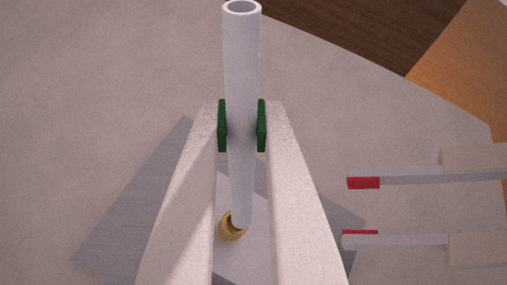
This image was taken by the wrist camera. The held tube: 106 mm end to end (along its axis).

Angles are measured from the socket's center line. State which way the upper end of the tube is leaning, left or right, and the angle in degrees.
Left, 14 degrees
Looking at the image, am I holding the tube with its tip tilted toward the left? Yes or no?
No
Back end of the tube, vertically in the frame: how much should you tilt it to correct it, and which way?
10°, down
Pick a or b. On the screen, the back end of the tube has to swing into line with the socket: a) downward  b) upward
a
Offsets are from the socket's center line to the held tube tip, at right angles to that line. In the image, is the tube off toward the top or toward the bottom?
Bottom
